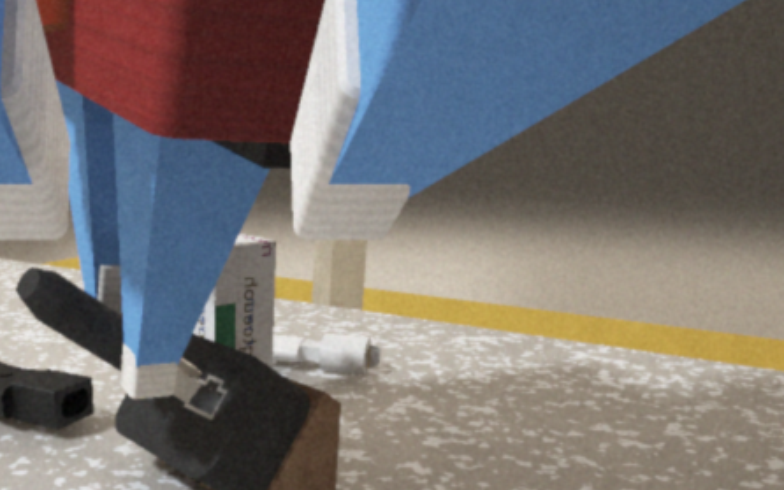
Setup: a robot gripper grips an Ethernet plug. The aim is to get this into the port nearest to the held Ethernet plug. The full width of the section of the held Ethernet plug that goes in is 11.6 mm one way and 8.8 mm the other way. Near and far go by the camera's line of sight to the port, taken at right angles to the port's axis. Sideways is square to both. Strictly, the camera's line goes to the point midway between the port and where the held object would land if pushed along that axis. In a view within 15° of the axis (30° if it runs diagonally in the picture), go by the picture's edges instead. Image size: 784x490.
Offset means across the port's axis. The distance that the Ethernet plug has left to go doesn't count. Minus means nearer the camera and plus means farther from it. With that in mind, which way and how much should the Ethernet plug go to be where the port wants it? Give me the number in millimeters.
-3.0 mm
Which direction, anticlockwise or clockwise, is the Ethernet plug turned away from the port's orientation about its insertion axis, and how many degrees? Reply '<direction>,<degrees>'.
clockwise,13.7
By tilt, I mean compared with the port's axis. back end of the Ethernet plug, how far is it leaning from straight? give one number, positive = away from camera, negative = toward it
+1.7°
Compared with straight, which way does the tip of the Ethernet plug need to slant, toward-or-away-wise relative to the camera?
Away from the camera
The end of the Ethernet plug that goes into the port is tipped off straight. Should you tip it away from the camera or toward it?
away
